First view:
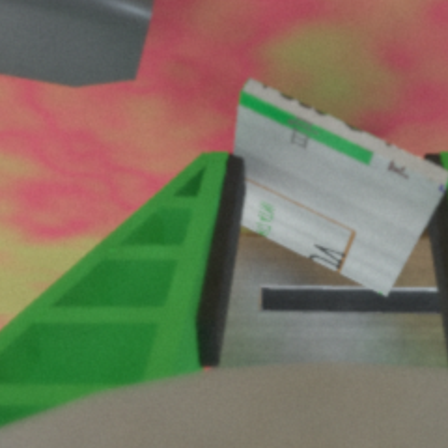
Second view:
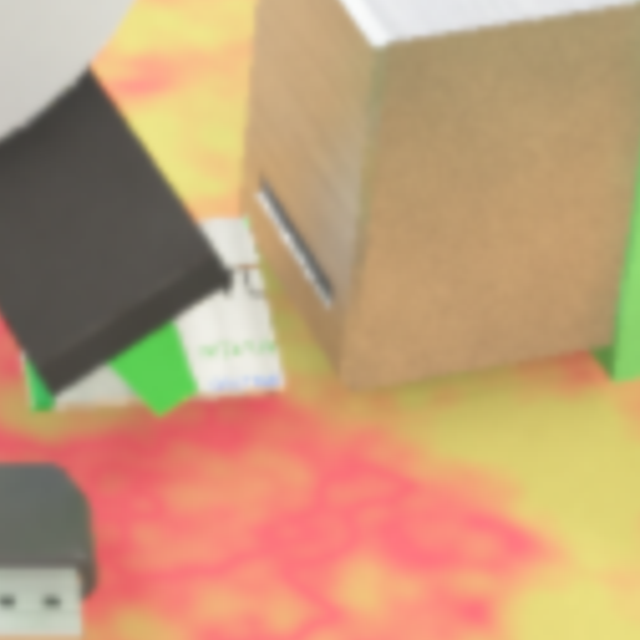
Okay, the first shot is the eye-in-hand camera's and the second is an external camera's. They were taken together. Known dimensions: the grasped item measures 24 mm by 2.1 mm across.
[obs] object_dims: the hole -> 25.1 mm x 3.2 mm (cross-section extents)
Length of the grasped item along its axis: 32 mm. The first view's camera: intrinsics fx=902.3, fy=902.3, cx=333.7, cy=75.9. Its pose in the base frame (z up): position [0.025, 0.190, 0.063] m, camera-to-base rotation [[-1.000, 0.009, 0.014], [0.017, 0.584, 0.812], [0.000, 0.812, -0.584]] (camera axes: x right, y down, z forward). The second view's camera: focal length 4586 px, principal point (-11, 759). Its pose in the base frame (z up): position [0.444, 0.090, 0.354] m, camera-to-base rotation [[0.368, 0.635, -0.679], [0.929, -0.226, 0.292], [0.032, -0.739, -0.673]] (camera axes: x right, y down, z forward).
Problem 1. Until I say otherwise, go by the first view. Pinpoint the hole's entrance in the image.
(352, 299)
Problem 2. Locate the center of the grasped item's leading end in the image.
(308, 250)
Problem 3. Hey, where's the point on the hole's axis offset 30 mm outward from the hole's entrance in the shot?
(368, 195)
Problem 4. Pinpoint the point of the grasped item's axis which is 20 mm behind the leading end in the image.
(329, 182)
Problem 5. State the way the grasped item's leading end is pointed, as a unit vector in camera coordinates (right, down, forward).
[-0.15, 0.55, 0.82]
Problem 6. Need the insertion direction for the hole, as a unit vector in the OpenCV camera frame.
[-0.04, 0.58, 0.81]
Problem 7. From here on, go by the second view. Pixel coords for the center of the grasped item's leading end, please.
(264, 303)
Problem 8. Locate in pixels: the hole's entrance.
(294, 239)
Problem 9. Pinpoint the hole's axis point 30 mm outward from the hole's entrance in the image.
(69, 277)
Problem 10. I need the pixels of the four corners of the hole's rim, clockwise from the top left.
(260, 172), (331, 286), (329, 307), (258, 193)
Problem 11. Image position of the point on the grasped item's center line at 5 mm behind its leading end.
(225, 306)
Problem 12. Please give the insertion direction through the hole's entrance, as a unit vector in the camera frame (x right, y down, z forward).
[0.95, -0.19, 0.25]
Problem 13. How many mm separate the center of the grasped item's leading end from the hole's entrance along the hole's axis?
6.1 mm
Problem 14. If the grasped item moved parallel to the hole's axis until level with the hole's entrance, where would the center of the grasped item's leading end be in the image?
(309, 296)
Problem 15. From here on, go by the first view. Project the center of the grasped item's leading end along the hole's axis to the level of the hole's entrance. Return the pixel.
(307, 268)
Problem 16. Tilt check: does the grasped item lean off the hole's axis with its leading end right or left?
Left
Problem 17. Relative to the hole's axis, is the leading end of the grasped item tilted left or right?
Left
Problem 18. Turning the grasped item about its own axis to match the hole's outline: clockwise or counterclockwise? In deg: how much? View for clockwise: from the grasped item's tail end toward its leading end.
24.3° counterclockwise
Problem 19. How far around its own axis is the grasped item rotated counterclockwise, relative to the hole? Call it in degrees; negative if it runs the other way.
-24.3
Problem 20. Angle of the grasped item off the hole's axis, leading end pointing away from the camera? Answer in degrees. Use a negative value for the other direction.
+1.3
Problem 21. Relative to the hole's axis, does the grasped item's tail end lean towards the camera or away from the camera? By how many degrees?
1.3° towards
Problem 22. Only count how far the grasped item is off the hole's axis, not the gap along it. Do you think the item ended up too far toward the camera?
No
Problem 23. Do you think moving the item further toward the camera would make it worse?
No
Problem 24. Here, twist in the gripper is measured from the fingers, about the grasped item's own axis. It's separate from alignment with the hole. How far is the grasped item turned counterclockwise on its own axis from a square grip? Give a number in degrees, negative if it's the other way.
-24.5
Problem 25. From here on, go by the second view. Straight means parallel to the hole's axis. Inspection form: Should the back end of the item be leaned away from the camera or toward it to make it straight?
The back end should be leaned 3.4° toward the camera.
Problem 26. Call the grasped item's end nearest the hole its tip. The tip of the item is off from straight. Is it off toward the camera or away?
toward
